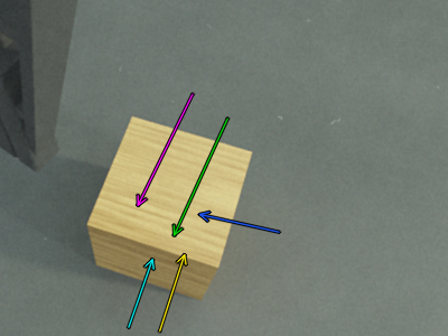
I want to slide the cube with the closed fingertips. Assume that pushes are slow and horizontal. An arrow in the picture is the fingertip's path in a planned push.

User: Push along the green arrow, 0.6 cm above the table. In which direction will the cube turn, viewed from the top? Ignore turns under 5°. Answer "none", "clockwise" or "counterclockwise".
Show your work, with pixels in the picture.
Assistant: The push goes from (227, 118) to (174, 235).
In the picture, it goes mostly down.
The center of mass is at (168, 212). Projected to the push's height, it's at (166, 228).
The push's line passes right of the center of mass.
Pushing down, right of the center of mass, turns it clockwise.
Answer: clockwise
